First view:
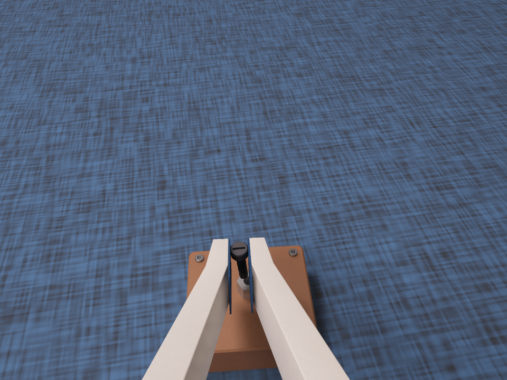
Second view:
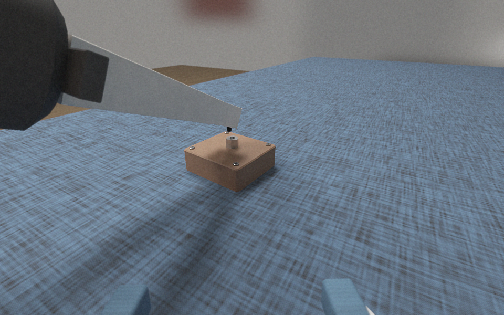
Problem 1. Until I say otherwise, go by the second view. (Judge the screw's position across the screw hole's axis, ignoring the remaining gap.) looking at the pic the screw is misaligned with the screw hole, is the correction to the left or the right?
to the right
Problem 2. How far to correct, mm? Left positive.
-2.2 mm
